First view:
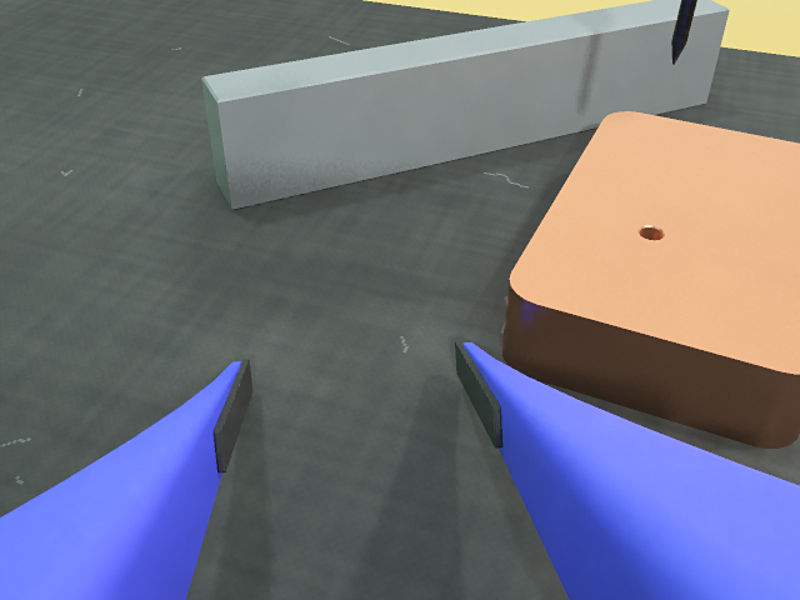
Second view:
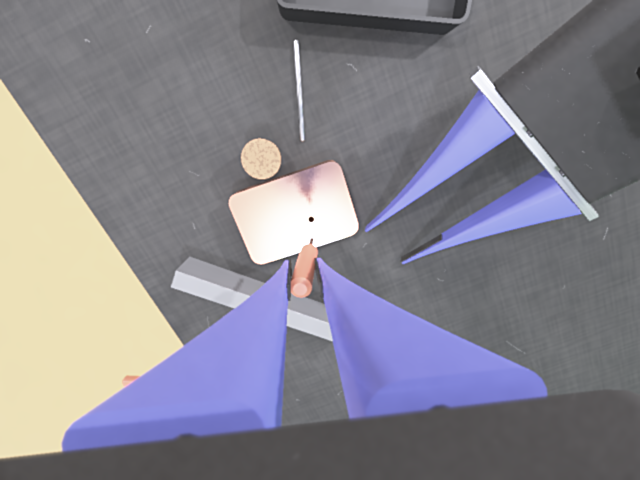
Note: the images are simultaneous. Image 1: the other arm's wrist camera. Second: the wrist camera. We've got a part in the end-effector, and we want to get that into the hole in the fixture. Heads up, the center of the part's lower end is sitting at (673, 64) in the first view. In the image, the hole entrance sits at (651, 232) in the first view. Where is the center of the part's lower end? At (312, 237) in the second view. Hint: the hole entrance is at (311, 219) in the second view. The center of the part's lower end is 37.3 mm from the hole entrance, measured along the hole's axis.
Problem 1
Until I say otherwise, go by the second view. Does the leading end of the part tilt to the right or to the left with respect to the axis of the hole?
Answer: right
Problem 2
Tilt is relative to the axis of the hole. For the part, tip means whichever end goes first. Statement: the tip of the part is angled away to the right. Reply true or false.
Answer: true
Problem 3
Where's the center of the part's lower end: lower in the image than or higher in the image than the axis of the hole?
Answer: lower
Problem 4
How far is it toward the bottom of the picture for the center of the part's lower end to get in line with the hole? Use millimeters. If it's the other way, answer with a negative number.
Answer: -3.0
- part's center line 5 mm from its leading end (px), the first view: (680, 38)
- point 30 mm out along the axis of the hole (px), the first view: (680, 104)
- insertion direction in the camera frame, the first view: [-0.01, 0.78, 0.62]
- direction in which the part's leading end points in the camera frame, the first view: [-0.06, 0.82, 0.57]
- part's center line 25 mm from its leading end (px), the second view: (309, 250)
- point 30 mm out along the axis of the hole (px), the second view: (311, 230)
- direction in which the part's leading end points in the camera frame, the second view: [0.05, -0.32, 0.95]
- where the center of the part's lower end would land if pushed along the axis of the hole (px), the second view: (311, 223)
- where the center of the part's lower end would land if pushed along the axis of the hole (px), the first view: (638, 228)
